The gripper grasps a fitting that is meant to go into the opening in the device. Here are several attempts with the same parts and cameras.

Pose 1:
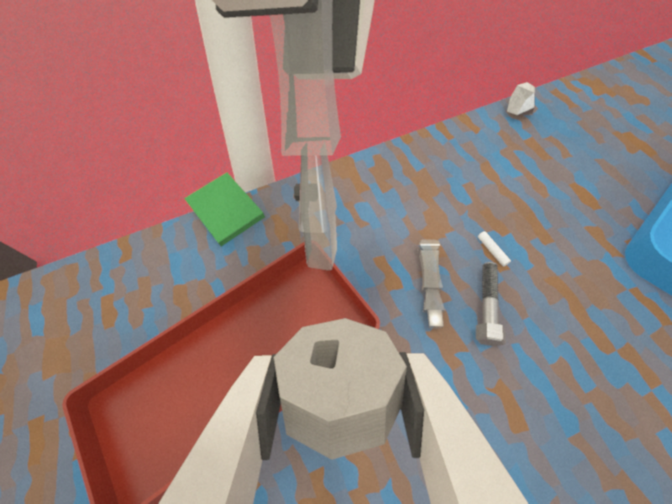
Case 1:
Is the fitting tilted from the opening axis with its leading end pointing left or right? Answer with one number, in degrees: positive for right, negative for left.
+0.6

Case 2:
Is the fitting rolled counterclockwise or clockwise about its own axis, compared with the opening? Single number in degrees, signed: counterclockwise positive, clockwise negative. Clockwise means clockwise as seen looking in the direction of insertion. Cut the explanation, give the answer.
-0.4

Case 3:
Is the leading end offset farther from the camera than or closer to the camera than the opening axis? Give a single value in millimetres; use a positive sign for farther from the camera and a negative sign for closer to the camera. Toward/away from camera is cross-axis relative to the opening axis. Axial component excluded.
+6.1

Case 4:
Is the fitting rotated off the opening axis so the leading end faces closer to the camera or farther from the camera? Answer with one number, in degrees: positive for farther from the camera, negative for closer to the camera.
+3.7
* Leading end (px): (322, 258)
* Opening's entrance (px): (324, 352)

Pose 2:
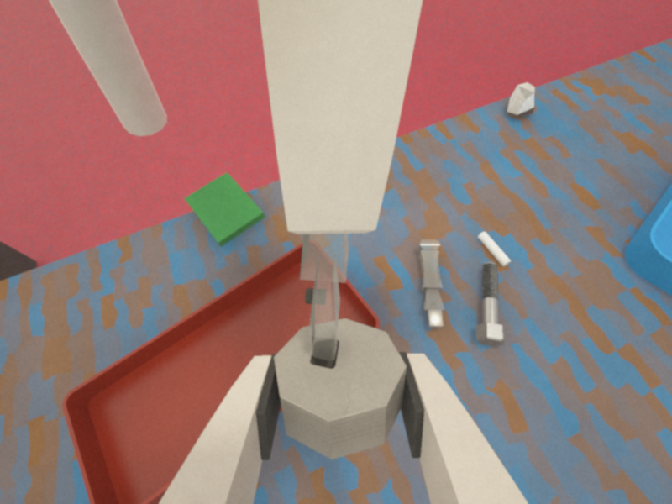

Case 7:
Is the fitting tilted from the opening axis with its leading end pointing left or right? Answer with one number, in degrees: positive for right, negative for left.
-3.3

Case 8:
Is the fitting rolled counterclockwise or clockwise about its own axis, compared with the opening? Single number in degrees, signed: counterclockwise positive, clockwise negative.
+2.7

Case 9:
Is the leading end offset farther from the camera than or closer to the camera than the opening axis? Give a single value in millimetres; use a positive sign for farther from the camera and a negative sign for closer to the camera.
+2.0

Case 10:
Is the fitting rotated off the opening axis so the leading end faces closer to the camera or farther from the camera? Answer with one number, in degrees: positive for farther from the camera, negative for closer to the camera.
+5.2
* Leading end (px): (324, 346)
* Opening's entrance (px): (324, 352)

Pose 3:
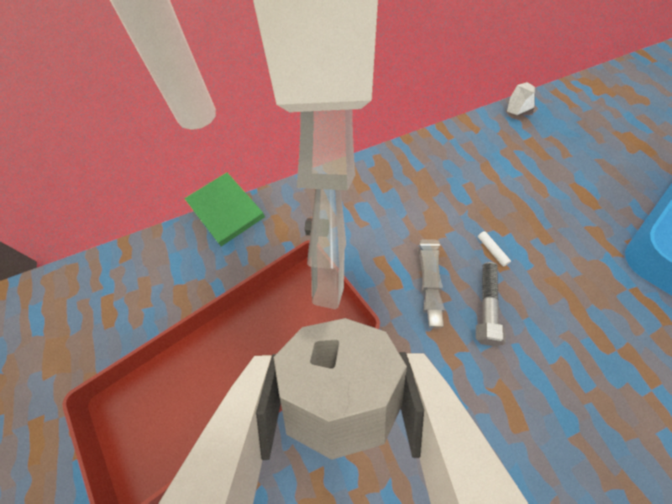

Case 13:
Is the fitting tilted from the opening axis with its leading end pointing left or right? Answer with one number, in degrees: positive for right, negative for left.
-3.1

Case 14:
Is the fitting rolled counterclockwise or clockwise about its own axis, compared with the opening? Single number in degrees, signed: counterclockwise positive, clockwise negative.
-1.6

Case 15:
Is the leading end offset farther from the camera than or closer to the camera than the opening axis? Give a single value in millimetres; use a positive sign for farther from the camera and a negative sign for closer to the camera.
-1.9

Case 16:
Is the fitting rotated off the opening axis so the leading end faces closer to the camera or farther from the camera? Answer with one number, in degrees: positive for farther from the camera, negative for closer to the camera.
-3.9
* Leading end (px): (327, 296)
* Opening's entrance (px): (324, 352)
